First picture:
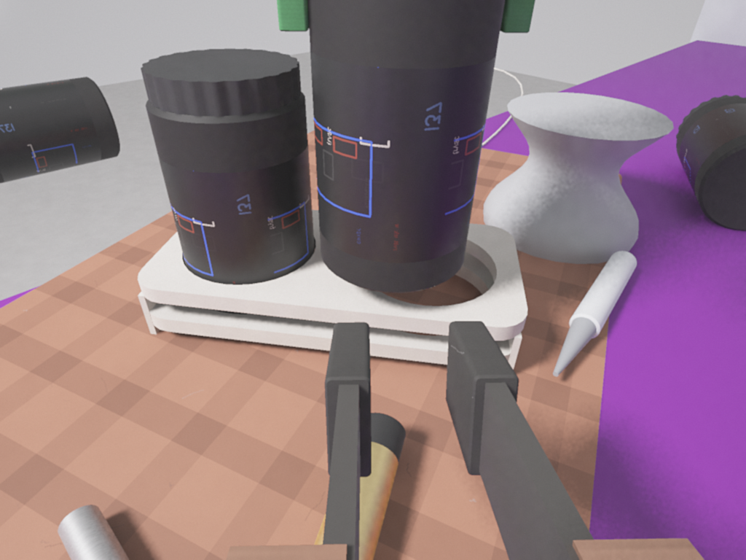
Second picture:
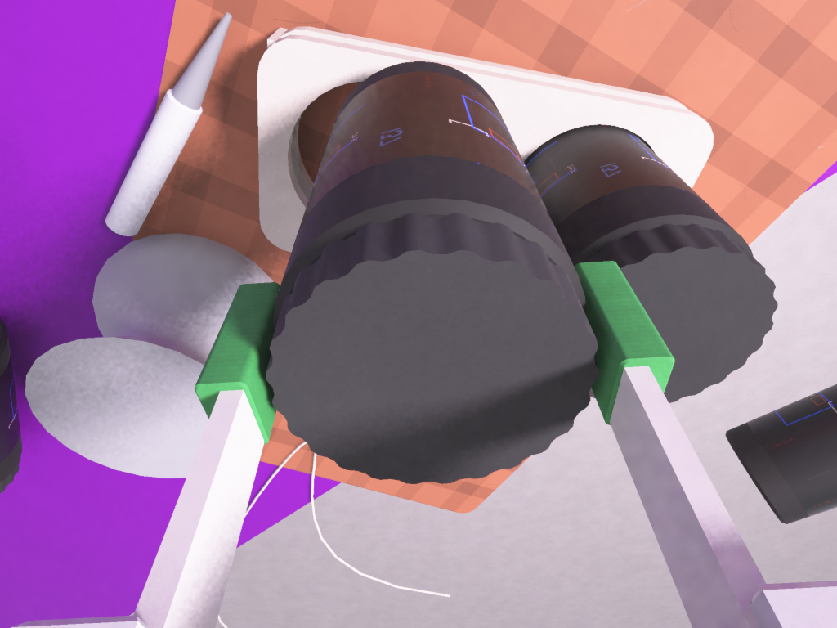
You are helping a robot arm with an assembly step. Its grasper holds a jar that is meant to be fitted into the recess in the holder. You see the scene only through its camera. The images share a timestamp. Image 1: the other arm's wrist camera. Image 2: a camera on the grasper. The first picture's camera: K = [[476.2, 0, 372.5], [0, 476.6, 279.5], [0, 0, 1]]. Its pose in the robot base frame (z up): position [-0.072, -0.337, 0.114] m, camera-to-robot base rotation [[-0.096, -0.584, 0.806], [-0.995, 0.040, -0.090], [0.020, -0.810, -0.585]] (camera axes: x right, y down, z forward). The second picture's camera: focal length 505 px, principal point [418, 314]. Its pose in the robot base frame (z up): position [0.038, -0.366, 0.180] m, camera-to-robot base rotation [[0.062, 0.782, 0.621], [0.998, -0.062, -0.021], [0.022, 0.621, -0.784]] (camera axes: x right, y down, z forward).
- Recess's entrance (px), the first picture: [428, 263]
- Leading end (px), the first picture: [392, 252]
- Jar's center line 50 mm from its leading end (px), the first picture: [397, 144]
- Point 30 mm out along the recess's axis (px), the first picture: [433, 208]
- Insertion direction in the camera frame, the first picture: [-0.02, 0.81, 0.59]
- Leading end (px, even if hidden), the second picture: [418, 155]
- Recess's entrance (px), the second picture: [371, 169]
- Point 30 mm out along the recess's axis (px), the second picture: [366, 202]
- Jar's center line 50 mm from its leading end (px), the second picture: [422, 219]
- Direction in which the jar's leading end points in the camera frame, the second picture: [-0.02, -0.62, 0.78]
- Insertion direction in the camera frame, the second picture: [-0.02, -0.62, 0.78]
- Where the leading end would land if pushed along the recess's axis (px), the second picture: [418, 142]
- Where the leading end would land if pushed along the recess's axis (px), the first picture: [390, 276]
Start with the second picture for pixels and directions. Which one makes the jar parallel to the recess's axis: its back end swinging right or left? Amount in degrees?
0°
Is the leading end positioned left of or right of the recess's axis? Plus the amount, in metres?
Right, 0.0181 m
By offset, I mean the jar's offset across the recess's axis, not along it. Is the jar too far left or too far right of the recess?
right
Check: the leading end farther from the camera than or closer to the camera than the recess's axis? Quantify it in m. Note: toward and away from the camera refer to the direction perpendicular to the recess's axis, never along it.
Closer, 0.0119 m
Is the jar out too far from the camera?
No
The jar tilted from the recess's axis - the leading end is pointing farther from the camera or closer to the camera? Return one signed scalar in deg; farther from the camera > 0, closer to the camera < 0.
0
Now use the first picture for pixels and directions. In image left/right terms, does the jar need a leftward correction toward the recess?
No
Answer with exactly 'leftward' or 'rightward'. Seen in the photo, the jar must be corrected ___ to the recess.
rightward
